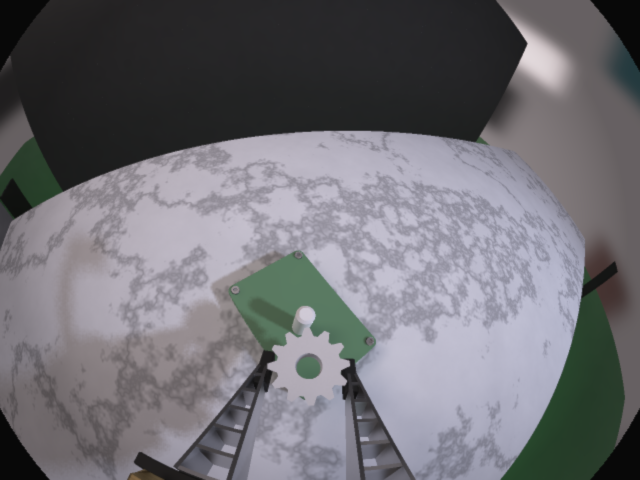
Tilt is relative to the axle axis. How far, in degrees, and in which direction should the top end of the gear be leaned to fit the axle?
7.0° to the right
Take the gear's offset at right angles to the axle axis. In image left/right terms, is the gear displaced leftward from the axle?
No
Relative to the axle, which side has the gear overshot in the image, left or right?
Right
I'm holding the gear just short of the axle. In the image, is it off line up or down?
down
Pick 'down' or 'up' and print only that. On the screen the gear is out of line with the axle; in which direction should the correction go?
up
